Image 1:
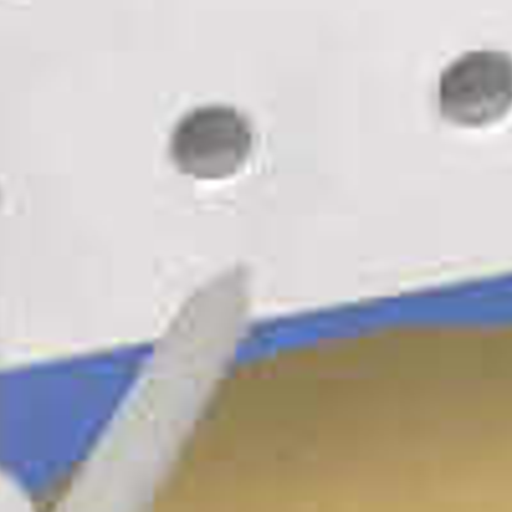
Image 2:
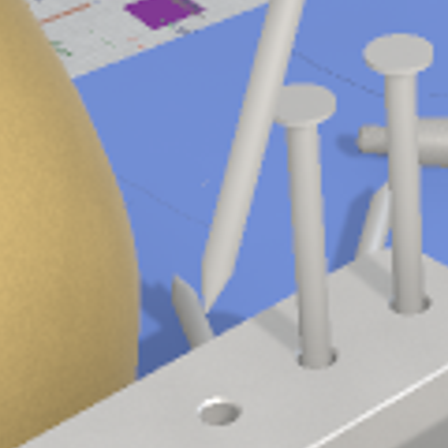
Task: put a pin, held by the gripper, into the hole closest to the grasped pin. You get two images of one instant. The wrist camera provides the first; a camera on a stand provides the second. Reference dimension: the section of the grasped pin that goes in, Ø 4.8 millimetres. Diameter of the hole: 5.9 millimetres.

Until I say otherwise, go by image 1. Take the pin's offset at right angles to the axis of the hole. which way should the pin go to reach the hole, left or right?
left
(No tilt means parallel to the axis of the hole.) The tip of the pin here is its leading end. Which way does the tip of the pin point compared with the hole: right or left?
Right
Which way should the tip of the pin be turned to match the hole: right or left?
Left
